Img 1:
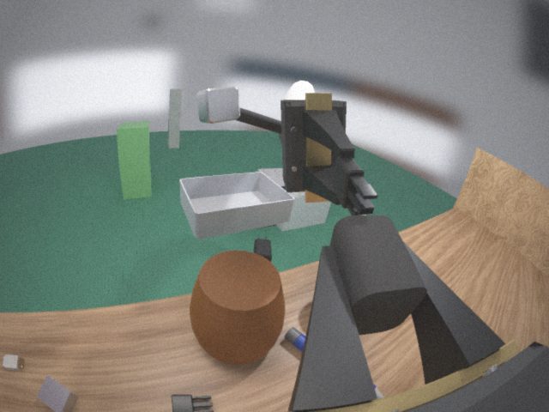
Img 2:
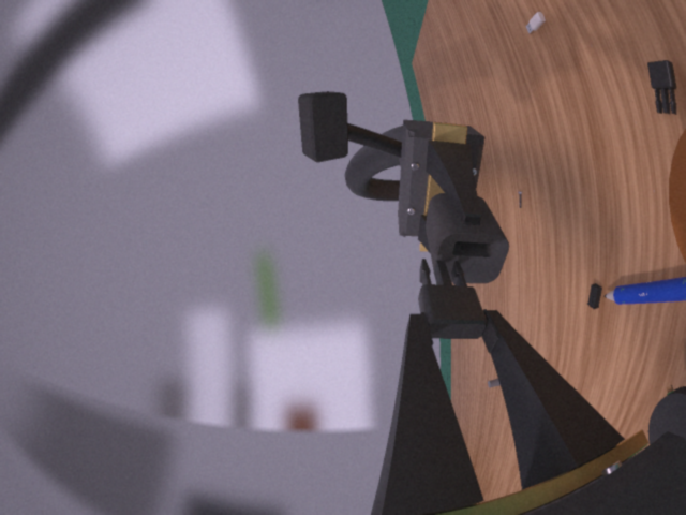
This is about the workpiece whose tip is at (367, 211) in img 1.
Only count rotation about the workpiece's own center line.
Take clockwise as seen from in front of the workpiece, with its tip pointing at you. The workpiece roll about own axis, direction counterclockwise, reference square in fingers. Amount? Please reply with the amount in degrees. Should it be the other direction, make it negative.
0
